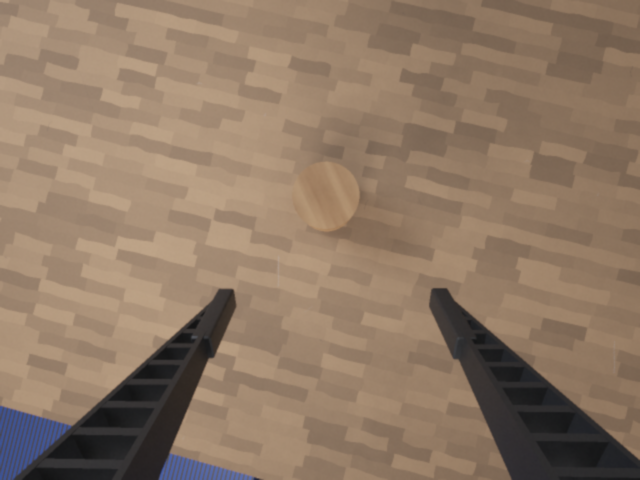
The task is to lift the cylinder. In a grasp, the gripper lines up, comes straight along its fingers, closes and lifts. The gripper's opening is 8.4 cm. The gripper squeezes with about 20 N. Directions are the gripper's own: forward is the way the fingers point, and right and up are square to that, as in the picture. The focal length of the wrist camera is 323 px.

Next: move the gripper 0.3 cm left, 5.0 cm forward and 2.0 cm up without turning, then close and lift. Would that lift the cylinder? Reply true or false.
false

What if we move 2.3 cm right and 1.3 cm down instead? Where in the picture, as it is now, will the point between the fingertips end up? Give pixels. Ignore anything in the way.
[383, 321]

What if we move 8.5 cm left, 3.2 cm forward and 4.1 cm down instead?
[186, 325]

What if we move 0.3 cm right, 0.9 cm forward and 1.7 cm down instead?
[337, 316]

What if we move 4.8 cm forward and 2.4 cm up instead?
[330, 208]
